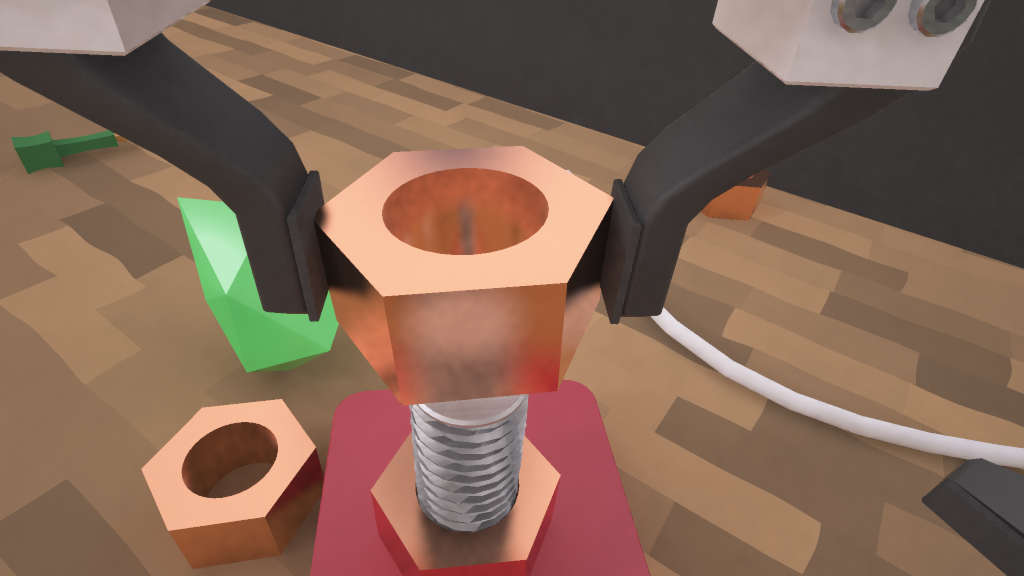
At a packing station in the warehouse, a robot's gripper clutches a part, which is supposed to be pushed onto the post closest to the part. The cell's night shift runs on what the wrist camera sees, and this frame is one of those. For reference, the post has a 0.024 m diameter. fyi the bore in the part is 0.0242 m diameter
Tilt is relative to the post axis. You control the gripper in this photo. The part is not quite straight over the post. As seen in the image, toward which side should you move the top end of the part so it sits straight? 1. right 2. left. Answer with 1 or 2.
1
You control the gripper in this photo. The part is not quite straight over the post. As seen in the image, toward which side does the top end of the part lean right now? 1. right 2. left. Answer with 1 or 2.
2
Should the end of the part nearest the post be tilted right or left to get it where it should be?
left
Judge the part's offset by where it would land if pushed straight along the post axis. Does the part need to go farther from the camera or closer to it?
Farther from the camera, by 2 mm.
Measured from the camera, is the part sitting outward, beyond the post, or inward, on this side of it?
Inward
